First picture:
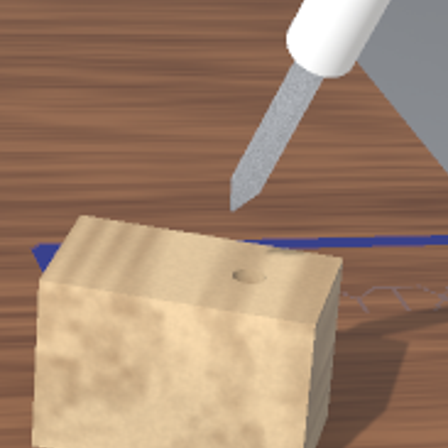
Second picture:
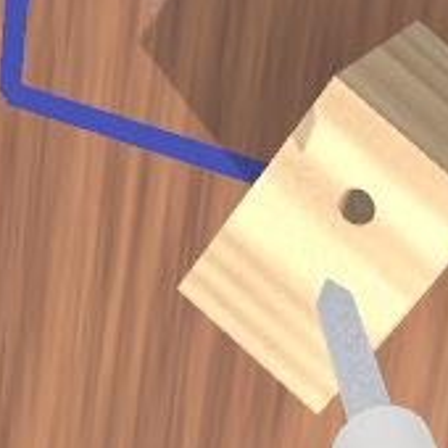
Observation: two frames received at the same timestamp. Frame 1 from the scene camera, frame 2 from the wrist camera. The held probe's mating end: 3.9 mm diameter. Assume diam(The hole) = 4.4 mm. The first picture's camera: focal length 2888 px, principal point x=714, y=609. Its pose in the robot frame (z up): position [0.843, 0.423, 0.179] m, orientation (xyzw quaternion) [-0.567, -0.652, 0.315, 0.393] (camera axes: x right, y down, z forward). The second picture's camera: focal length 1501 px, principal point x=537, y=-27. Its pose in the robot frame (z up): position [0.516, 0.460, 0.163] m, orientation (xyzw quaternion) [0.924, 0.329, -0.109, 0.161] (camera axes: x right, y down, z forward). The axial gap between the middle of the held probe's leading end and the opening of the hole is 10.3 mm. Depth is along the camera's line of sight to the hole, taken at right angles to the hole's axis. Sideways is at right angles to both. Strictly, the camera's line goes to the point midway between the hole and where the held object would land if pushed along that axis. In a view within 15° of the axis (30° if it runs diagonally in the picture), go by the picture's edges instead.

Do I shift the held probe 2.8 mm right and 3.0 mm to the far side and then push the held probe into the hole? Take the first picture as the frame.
No. Tilt the held probe's back end 15 degrees left and 30 degrees to the far side, pivoting on its tip. Then make that move, and guide it straight in.

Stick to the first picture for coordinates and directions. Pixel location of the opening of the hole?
x=249, y=276

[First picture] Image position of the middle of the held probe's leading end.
x=232, y=209

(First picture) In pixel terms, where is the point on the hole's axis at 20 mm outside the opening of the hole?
x=261, y=130

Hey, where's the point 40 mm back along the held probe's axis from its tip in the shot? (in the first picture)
x=339, y=14

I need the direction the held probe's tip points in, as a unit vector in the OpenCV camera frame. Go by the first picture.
[-0.44, 0.45, 0.78]

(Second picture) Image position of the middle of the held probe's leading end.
x=327, y=280

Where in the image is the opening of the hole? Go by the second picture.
x=356, y=206

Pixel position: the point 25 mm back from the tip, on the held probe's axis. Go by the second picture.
x=365, y=400

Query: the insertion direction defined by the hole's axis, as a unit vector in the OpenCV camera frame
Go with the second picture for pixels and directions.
[0.31, -0.23, 0.92]

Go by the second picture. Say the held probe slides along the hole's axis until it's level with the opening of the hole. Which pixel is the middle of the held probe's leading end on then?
x=368, y=241

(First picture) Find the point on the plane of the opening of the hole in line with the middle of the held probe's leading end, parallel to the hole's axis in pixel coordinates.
x=226, y=284
